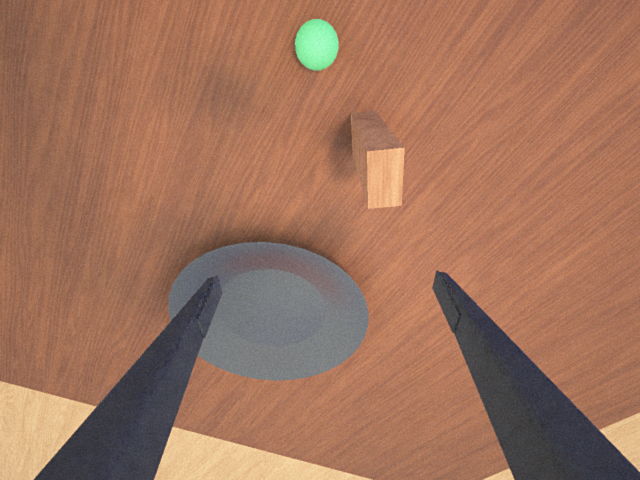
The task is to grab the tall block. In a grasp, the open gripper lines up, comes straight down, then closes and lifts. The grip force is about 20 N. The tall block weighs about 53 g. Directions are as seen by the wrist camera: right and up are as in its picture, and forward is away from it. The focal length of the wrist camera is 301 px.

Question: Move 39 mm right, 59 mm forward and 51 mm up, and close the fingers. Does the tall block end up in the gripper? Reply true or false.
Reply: true
